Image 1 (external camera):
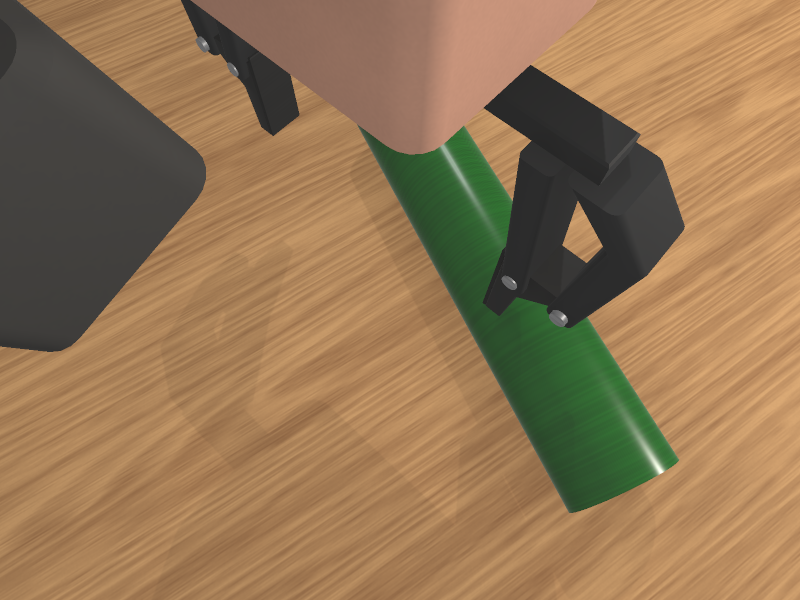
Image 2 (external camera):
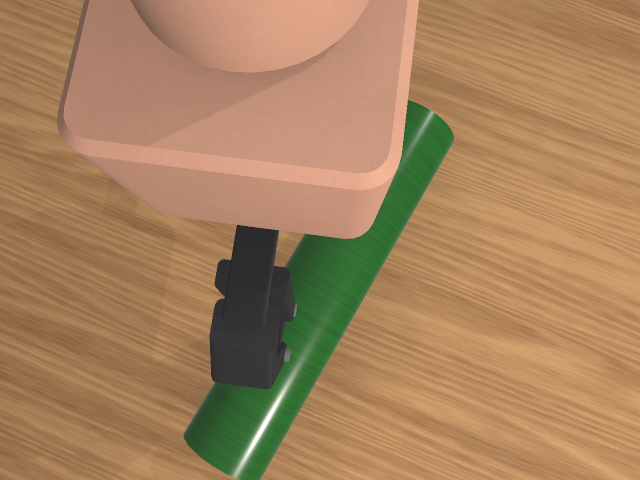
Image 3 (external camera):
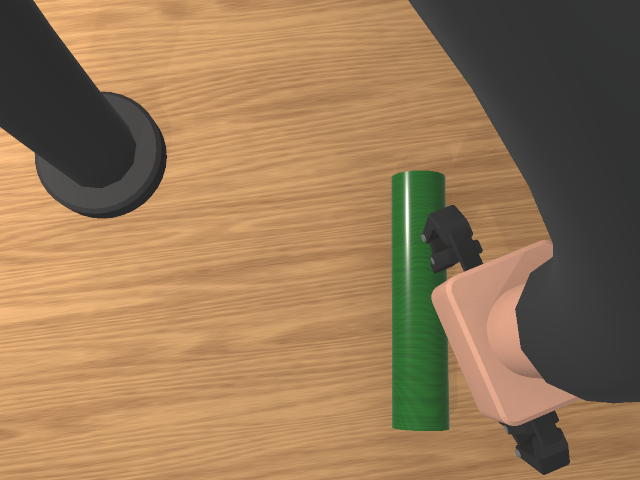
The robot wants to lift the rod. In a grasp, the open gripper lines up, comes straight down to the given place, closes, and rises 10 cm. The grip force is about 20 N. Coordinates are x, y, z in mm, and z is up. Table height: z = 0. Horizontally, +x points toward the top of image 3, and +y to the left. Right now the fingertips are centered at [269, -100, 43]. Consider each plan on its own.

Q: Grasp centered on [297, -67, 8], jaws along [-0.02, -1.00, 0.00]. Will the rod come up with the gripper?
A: Yes.

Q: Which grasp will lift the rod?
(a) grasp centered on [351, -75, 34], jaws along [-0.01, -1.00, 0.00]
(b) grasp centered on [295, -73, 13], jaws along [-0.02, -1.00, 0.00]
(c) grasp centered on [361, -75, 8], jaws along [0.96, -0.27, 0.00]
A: (b)

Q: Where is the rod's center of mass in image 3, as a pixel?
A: [419, 299]

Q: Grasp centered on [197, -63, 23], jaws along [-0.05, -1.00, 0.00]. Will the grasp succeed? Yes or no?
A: No

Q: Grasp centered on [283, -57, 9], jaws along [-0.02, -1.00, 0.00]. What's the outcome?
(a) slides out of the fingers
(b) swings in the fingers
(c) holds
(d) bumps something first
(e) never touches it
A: c

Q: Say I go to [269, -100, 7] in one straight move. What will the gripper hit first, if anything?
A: The rod

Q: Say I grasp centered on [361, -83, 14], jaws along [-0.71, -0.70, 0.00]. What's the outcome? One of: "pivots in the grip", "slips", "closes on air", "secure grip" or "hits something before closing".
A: slips

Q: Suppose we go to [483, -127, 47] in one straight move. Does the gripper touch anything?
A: No.

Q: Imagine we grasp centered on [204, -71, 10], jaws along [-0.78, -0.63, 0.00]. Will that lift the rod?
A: No.

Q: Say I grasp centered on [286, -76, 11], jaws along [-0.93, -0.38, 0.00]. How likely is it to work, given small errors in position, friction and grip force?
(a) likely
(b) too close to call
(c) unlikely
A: c

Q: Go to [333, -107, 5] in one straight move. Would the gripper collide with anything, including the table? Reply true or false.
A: true
